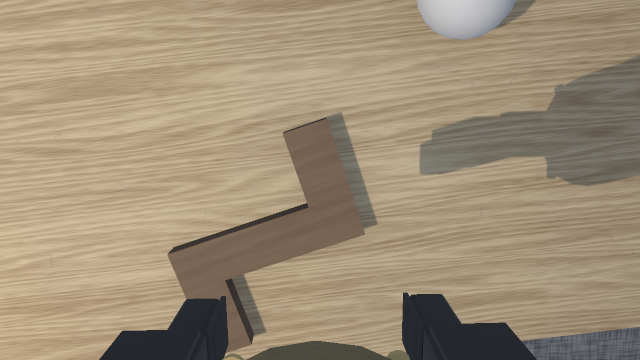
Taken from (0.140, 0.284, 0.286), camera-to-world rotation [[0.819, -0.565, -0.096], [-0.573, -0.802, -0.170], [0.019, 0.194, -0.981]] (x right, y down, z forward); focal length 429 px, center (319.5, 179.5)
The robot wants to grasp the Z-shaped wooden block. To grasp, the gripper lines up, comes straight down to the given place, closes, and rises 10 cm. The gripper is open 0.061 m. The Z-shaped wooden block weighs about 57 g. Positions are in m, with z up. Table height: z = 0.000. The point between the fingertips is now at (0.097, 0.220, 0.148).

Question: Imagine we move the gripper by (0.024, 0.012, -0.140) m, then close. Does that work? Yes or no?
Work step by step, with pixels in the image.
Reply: Open fingertips: (285, 177) and (377, 175)
Their height above the table: 0.008 m
Way in: clear.
The fingers overlap it by 0.006 m from their tips.
Width at the pads: 0.035 m
Once gripped, the pads press on it about 5° from head-on.
Weight: about 57 g
Center of mass: (267, 240), 0.057 m horizontally from the middle of where it's gripped
The pads can hold that.
Answer: Yes

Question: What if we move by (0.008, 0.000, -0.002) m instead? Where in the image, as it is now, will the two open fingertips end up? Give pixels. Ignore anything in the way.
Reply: (246, 305) and (419, 301)

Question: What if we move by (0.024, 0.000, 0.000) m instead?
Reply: (282, 283) and (459, 279)
